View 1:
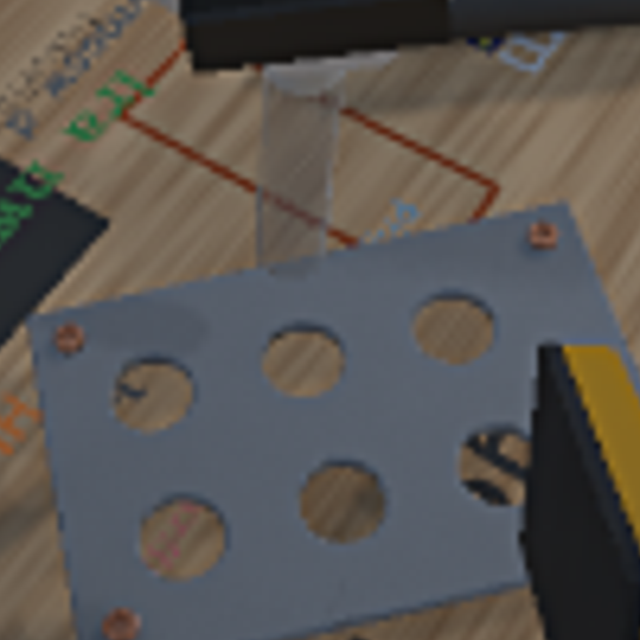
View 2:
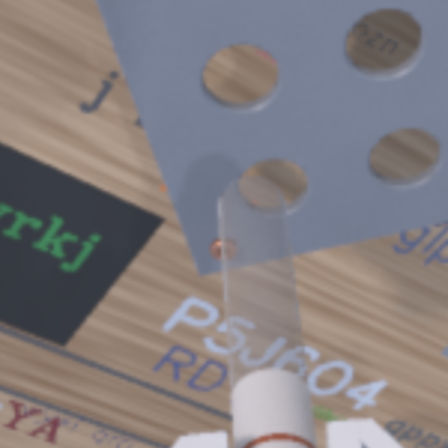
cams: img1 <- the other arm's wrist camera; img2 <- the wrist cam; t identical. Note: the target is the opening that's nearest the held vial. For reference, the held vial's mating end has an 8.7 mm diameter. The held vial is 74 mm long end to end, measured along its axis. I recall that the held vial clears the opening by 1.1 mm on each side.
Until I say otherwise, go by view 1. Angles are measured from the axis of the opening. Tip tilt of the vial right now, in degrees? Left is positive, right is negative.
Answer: +5°
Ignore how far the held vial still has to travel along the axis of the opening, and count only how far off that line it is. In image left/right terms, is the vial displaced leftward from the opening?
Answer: Yes
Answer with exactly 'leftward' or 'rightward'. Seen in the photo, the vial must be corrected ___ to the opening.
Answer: rightward
